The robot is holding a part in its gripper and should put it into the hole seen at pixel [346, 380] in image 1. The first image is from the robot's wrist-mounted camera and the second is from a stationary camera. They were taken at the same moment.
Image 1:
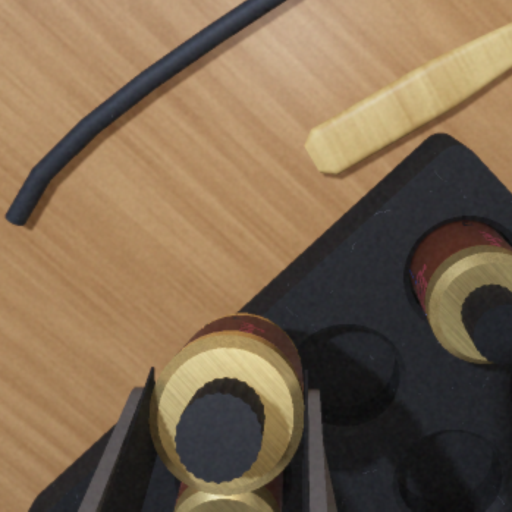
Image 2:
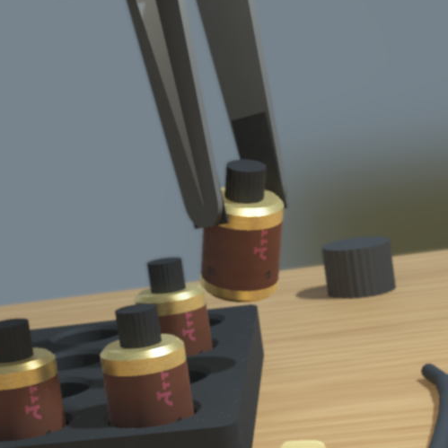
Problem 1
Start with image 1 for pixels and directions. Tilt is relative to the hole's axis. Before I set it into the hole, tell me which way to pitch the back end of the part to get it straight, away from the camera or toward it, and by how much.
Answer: Away from the camera by 17°

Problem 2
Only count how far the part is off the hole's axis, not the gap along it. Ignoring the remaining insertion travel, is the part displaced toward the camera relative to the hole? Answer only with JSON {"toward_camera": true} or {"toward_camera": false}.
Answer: {"toward_camera": true}

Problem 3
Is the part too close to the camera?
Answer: Yes.

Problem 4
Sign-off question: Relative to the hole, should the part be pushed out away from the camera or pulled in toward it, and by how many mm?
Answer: Out away from the camera, 17 mm

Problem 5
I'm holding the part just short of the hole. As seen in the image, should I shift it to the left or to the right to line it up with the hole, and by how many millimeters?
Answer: To the right, 27 mm

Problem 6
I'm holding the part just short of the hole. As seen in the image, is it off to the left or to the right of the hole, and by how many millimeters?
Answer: To the left, 27 mm

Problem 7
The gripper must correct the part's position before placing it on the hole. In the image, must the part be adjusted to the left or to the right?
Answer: To the right
